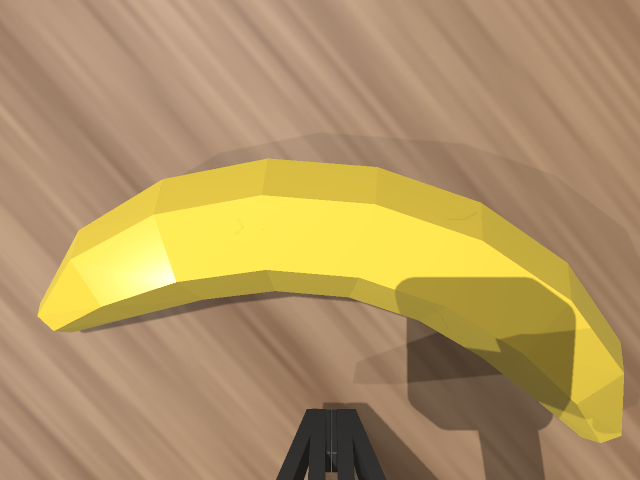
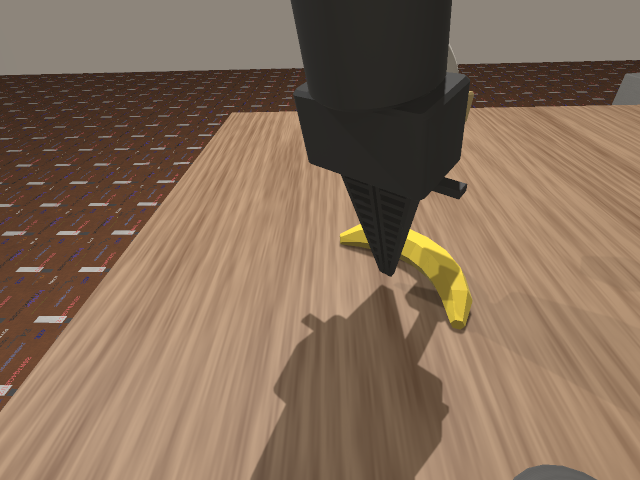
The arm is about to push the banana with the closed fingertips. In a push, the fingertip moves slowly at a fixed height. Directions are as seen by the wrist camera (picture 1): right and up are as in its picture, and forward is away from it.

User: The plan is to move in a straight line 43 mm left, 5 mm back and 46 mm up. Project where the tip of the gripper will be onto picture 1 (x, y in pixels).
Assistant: (146, 229)

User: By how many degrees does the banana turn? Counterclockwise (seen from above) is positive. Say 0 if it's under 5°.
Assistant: -16

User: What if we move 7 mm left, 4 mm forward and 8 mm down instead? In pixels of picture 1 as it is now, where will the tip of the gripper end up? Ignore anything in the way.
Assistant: (304, 444)
